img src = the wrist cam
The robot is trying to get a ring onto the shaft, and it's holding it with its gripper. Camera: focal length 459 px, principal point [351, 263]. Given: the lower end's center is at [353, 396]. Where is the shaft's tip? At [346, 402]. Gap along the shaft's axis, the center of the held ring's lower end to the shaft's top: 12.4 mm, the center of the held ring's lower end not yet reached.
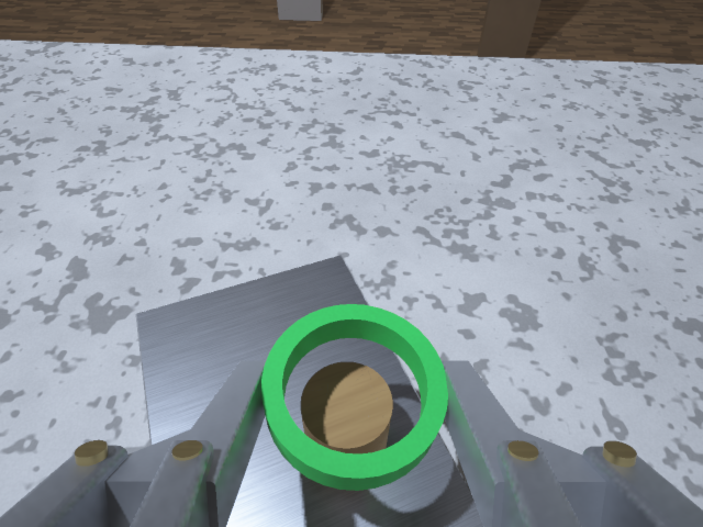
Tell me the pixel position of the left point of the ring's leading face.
[265, 393]

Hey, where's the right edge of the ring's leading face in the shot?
[439, 399]

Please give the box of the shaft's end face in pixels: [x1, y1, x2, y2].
[300, 361, 392, 448]

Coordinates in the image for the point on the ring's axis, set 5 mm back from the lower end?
[354, 387]

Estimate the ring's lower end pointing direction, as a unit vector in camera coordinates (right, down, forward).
[-0.05, 0.66, 0.75]

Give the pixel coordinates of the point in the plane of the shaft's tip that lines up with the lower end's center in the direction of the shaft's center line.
[352, 418]

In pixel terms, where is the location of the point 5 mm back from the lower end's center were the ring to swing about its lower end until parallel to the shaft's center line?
[353, 386]

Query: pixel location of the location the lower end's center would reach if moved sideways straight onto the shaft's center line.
[346, 379]

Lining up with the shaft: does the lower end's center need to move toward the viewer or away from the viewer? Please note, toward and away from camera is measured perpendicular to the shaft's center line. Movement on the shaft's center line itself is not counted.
away

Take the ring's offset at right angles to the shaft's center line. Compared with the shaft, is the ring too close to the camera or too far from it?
Too close

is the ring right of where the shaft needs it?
yes

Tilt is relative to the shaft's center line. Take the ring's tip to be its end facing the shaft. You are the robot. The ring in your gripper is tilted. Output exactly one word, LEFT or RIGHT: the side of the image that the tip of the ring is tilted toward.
LEFT

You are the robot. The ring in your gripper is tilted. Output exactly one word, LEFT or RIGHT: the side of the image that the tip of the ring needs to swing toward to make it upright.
RIGHT
